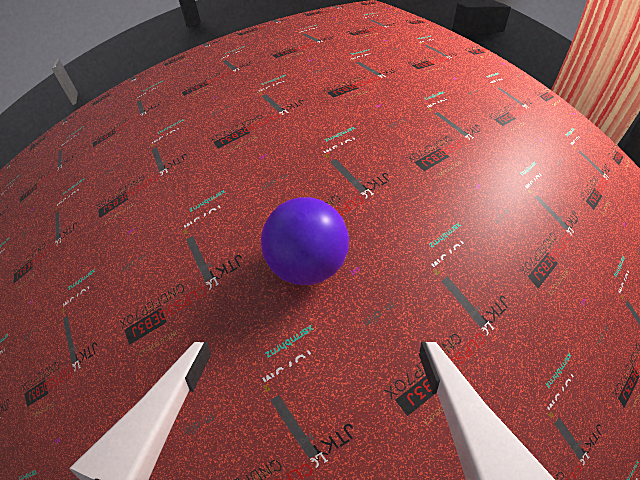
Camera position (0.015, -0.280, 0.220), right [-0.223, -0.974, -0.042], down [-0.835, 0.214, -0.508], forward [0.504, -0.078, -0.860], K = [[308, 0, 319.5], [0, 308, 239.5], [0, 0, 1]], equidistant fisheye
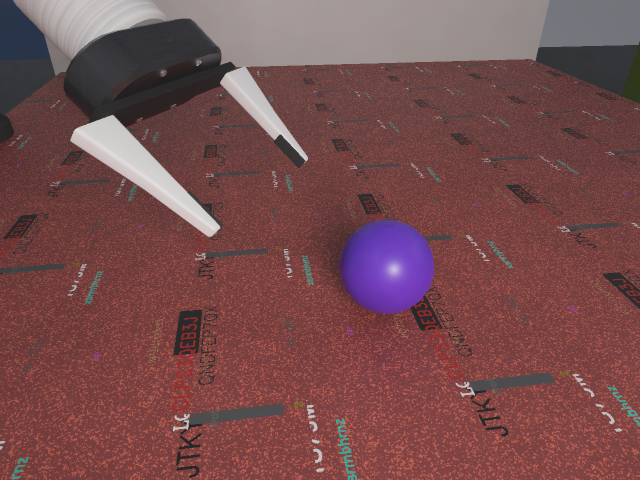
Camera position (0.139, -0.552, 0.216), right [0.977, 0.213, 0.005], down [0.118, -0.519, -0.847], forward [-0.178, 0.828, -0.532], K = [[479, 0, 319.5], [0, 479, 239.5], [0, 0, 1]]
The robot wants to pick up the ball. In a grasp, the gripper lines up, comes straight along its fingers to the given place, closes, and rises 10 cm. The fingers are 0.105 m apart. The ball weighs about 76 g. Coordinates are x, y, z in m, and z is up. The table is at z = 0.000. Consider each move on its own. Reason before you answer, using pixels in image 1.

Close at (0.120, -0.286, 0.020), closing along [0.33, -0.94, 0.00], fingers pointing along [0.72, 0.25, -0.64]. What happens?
Open fingertips: (245, 292) and (366, 223)
Their height above the table: 0.020 m
Way in: clear.
The fingers overlap it by 0.031 m from their tips.
Width at the pads: 0.060 m
Once gripped, the pads press on it about 25° from head-on.
Weight: about 76 g
Center of mass: (304, 241)
The pads can hold that.
Answer: It's held firmly, and lifts cleanly.

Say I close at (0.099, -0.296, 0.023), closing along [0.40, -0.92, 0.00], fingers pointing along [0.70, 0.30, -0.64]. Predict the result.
Open fingertips: (264, 321) and (383, 238)
Their height above the table: 0.023 m
Way in: clear.
The fingers overlap it by 0.006 m from their tips.
They only catch its edge, so the first finger pushes it aside.
Answer: A finger catches its edge, and pushes it aside.
